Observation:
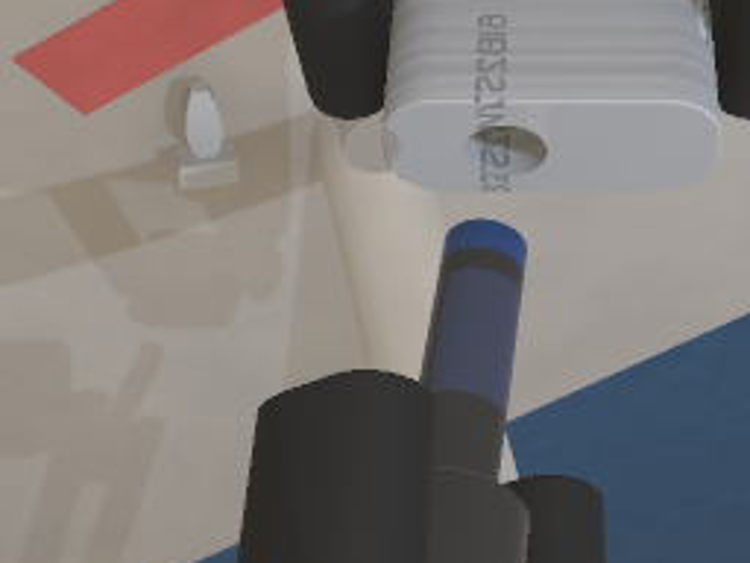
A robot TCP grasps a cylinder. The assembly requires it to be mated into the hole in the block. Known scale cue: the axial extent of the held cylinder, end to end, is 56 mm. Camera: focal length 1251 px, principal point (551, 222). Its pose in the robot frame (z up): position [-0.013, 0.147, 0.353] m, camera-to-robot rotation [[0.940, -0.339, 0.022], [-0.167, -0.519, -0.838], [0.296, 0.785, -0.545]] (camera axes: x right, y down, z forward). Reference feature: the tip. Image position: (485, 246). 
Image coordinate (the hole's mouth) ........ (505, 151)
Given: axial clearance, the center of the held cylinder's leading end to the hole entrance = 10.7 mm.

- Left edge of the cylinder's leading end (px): (444, 242)
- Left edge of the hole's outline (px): (462, 150)
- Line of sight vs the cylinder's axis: 50°
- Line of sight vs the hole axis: 53°
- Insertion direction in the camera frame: [0.00, -0.83, 0.56]
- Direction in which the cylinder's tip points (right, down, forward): [0.08, -0.74, 0.66]
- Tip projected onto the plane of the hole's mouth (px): (488, 170)
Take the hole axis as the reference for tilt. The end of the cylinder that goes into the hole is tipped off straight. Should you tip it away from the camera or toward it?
toward
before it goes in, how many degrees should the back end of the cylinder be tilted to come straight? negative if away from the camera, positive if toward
-8°
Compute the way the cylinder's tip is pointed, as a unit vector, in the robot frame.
[0.34, -0.19, -0.92]
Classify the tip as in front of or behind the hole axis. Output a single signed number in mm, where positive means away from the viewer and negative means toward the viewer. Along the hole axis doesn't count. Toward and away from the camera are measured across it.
4
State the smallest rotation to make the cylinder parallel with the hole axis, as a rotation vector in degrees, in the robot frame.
[8, 3, 2]
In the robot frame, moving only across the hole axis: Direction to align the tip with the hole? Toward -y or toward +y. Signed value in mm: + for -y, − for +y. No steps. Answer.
-3
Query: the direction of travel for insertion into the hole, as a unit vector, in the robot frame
[0.29, -0.03, -0.96]
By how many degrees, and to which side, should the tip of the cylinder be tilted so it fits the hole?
5° to the left
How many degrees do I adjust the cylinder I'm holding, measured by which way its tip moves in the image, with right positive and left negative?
-5°
